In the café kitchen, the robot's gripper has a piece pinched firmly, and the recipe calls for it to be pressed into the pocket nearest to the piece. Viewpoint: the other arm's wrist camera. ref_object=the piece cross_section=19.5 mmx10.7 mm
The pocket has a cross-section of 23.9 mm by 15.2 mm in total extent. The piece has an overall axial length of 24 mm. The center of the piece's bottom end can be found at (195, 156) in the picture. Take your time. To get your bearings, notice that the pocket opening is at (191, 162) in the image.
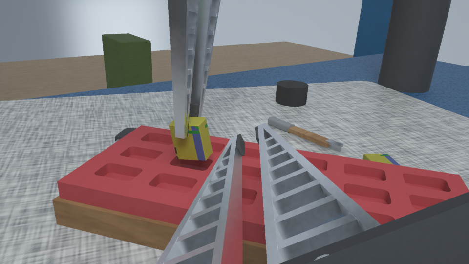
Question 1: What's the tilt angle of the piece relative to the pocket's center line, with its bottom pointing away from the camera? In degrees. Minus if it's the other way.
2

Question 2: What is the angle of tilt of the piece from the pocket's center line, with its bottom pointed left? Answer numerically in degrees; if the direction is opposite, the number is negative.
-11

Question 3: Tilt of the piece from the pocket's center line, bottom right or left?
Right

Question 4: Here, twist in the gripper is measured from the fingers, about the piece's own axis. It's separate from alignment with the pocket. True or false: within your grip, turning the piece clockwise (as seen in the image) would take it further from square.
True

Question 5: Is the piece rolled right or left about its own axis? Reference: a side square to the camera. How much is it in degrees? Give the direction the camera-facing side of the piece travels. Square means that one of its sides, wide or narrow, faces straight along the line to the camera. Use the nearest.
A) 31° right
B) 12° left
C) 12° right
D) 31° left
D
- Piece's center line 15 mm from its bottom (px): (190, 134)
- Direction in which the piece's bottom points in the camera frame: [0.15, 0.89, 0.43]
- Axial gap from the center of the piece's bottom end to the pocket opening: 5.1 mm
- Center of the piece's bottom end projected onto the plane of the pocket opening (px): (195, 164)
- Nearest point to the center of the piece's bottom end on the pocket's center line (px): (191, 154)
